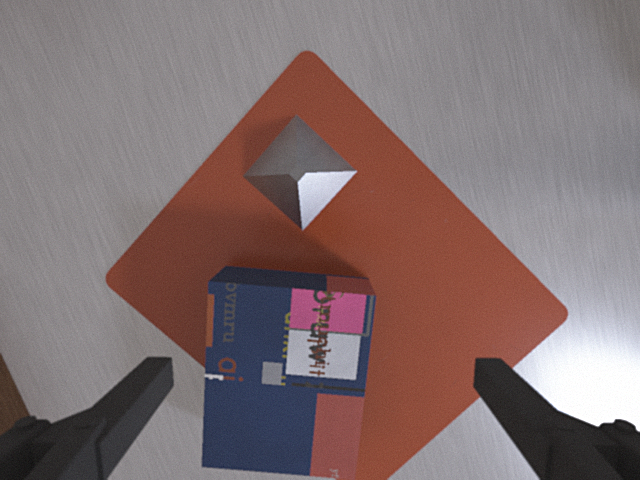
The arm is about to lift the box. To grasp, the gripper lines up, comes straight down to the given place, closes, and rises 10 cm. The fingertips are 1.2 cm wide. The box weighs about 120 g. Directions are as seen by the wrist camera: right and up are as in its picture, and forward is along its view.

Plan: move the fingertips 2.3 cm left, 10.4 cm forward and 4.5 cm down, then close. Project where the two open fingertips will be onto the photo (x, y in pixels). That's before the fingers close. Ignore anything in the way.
(201, 385) and (369, 386)

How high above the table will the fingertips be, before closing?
3.4 cm

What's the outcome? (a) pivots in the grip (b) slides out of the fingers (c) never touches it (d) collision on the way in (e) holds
e

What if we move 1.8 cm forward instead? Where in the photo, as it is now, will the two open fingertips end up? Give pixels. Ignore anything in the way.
(191, 355) and (455, 356)

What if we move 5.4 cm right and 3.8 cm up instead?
(324, 265) and (626, 265)

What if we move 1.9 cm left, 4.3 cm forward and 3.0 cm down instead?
(169, 402) and (396, 403)

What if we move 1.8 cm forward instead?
(190, 356) and (455, 357)
